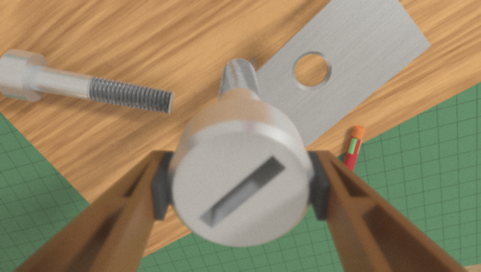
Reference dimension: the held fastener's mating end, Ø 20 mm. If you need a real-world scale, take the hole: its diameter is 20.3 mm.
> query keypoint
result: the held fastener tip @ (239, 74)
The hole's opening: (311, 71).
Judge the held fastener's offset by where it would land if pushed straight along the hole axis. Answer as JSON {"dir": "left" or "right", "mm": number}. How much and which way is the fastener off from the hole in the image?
{"dir": "left", "mm": 44.0}
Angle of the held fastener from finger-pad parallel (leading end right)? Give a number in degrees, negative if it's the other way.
-0.4
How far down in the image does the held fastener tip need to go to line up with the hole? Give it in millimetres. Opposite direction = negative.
-1.1
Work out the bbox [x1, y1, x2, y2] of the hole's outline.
[294, 54, 328, 87]
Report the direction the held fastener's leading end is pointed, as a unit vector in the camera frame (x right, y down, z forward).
[-0.01, -0.41, 0.91]
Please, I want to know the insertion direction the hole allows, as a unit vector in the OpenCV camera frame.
[0.00, -0.40, 0.91]
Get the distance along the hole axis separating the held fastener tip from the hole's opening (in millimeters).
3.5 mm
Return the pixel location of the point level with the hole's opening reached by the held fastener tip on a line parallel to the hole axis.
(239, 73)
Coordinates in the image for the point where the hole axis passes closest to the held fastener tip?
(312, 72)
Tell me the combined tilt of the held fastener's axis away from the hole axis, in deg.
0.4 degrees
